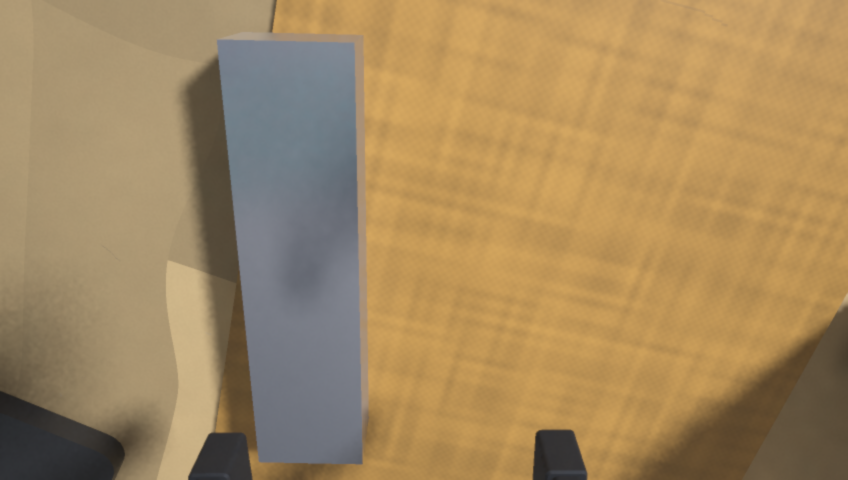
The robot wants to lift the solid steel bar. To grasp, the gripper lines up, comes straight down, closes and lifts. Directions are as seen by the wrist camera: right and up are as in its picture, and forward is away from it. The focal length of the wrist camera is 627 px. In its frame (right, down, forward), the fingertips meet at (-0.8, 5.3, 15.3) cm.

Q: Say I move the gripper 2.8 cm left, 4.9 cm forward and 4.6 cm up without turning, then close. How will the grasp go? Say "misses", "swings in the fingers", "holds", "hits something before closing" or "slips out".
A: holds
